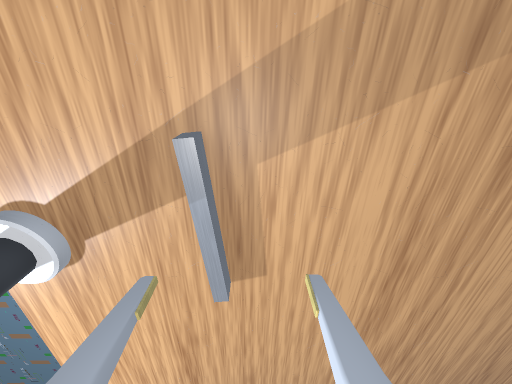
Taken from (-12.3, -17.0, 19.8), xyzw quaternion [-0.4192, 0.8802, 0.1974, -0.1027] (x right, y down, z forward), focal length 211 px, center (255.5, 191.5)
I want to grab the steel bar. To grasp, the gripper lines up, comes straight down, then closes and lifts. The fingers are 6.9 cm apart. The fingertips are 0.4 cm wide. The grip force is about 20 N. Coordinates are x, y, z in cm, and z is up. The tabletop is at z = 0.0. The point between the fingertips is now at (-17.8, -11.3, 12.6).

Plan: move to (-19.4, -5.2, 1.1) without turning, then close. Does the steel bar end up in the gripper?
Yes.

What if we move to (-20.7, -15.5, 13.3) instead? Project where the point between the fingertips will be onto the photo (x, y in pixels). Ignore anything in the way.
(348, 283)

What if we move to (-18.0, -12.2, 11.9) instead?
(249, 258)

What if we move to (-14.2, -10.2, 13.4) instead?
(147, 254)

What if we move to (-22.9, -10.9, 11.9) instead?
(285, 319)

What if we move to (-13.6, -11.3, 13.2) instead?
(155, 228)

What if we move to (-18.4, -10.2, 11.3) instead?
(227, 273)

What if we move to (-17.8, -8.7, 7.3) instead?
(211, 235)
